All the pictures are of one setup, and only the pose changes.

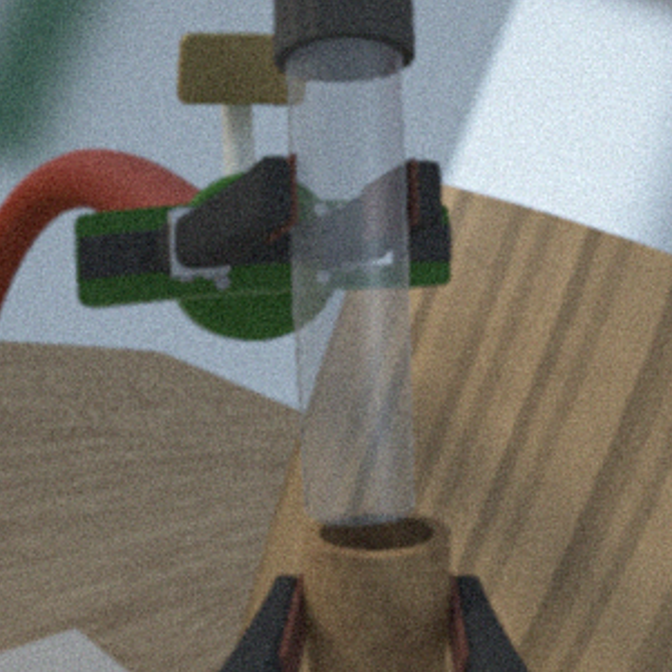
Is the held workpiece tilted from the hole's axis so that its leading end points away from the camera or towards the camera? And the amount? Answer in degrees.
1° away
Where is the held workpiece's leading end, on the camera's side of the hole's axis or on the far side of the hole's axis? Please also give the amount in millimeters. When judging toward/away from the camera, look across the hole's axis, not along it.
1 mm to the far side

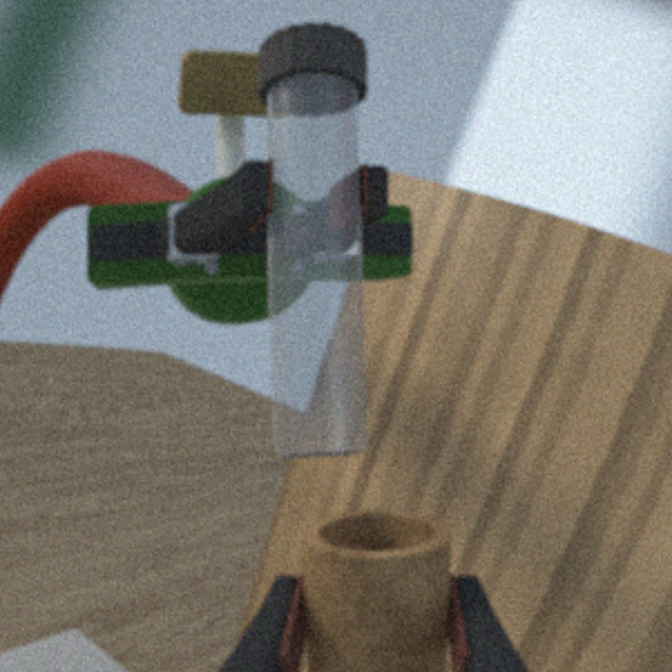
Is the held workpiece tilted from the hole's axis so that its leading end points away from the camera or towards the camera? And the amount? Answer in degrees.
8° towards
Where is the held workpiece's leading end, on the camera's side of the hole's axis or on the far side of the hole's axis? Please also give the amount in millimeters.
25 mm to the far side
